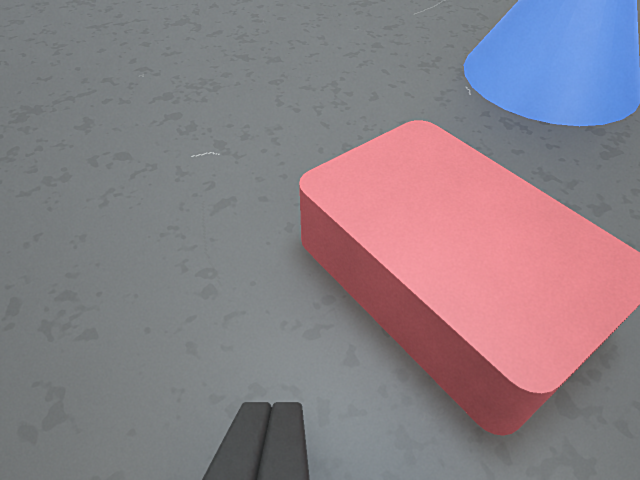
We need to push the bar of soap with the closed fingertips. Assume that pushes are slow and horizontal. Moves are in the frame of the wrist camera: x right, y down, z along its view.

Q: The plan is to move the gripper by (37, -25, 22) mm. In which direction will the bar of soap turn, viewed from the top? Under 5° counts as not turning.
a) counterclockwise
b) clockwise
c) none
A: c

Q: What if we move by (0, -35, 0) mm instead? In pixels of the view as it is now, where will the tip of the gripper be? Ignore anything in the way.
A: (272, 261)

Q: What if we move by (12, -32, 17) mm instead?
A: (325, 270)
